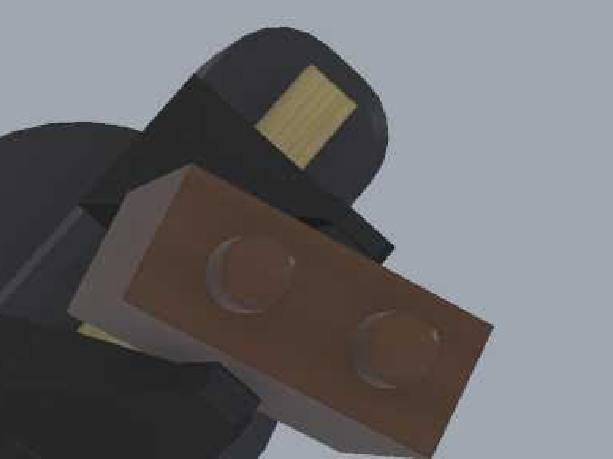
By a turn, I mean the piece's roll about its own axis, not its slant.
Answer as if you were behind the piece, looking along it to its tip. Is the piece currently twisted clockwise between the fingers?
yes
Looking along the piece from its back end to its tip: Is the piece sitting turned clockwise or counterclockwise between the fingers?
clockwise
